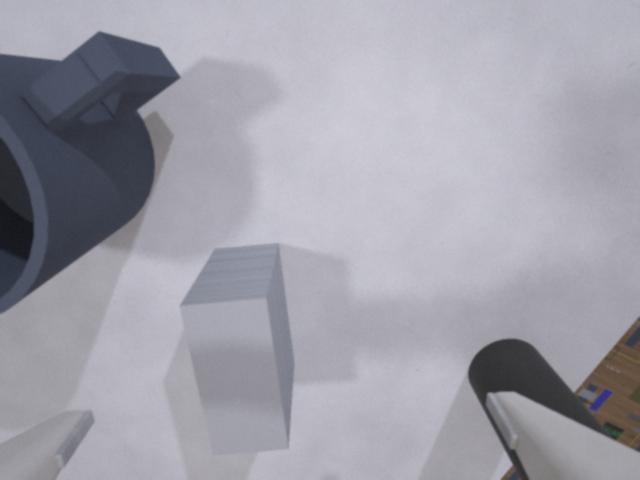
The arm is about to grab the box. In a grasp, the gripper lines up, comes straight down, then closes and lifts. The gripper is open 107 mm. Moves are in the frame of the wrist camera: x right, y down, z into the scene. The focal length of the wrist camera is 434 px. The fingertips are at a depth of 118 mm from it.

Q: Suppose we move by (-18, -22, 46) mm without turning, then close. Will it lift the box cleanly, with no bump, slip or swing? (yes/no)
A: yes

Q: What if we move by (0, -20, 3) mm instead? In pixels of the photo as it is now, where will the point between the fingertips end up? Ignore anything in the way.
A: (290, 329)

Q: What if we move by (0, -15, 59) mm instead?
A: (300, 314)
